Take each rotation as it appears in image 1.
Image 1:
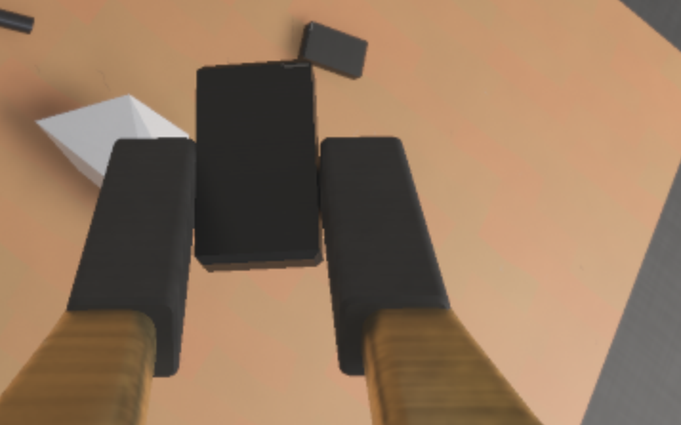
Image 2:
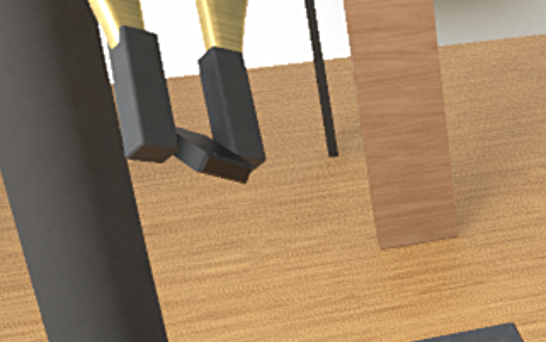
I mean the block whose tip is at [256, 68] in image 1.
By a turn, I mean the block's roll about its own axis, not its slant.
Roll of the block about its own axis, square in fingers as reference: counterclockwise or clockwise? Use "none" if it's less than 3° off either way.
Counterclockwise

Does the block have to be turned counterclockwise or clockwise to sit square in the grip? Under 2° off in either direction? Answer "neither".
Clockwise
